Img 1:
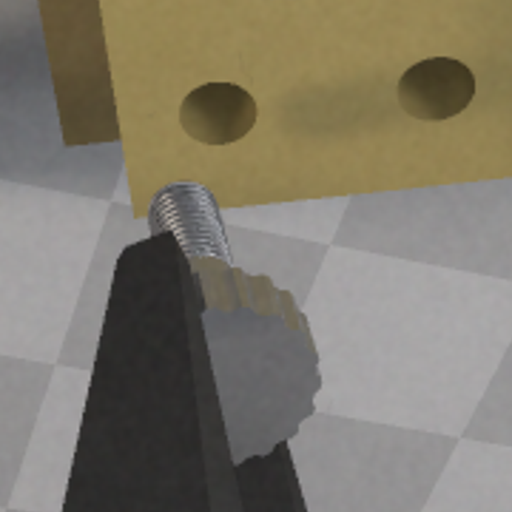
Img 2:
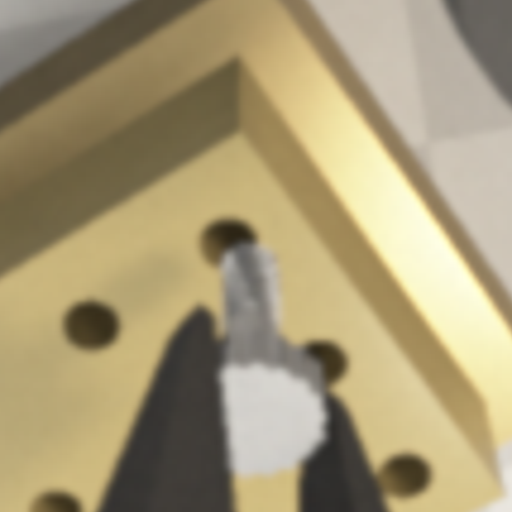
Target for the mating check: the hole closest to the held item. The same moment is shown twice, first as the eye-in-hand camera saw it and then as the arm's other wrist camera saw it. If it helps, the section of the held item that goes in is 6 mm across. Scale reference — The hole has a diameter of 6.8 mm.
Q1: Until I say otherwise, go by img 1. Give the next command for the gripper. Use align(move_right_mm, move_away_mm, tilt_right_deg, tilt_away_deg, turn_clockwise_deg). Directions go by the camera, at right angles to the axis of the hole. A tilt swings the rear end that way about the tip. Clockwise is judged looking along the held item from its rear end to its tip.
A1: align(3.6, -1.5, -5, 7, 0)
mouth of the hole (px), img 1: (218, 113)
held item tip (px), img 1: (182, 209)
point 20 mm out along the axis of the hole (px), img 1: (231, 265)
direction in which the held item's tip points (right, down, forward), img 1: [-0.11, -0.52, 0.85]
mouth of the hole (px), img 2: (228, 244)
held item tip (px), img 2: (251, 264)
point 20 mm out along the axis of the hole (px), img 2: (229, 336)
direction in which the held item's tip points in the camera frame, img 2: [0.01, -0.64, 0.77]
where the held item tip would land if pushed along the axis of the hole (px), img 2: (249, 218)
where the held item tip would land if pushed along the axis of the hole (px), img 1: (177, 131)
